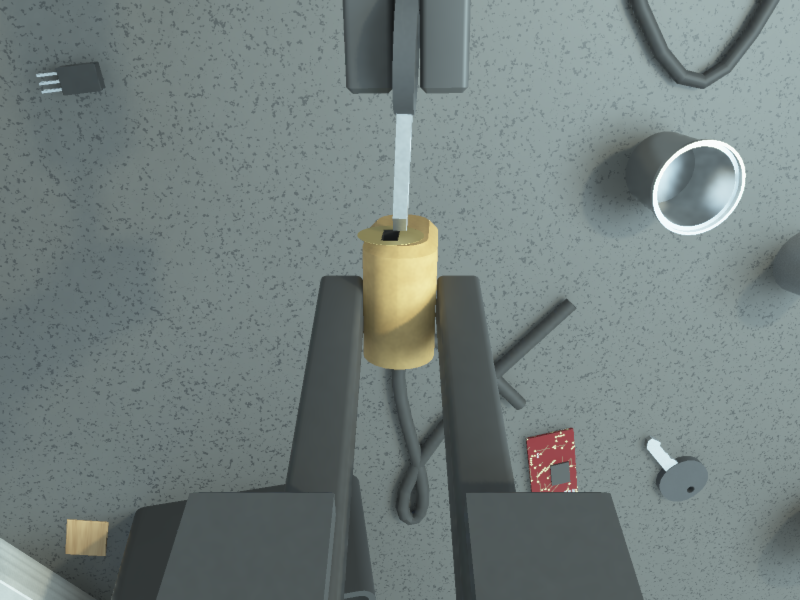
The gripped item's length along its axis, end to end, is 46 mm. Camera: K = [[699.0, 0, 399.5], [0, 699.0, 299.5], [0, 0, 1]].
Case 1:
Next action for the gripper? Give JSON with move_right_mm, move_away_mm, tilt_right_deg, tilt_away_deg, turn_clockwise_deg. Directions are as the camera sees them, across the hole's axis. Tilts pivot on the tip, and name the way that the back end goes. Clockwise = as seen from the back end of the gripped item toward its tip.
{"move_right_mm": -1.8, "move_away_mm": -0.9, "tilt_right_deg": -2, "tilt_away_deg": -2, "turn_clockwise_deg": 0}
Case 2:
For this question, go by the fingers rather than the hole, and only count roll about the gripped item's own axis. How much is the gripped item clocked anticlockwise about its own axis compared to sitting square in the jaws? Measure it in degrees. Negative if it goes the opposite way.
0
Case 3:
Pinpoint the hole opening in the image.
(390, 235)
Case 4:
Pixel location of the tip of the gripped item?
(400, 229)
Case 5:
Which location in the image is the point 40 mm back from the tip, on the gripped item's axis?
(409, 11)
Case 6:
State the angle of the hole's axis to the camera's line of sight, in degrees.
73°
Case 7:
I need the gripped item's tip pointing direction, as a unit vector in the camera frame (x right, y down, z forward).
[-0.04, 0.94, 0.34]
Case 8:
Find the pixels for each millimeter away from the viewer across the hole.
1.5
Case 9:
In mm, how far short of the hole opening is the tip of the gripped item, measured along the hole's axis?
0.9 mm
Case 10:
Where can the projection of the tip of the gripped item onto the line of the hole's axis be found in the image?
(390, 230)
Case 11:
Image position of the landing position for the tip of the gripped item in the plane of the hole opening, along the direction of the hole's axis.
(400, 234)
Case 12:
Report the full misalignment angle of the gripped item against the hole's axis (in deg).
3°
